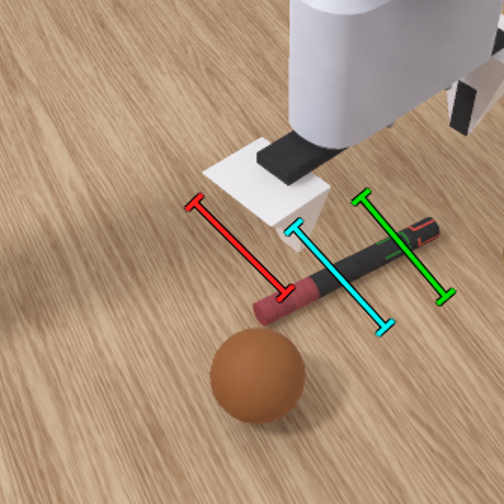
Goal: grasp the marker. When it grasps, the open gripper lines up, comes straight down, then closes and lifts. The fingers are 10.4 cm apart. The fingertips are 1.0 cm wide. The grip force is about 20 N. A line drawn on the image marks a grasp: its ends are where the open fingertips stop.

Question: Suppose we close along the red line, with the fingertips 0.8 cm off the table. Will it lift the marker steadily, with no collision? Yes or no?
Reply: No
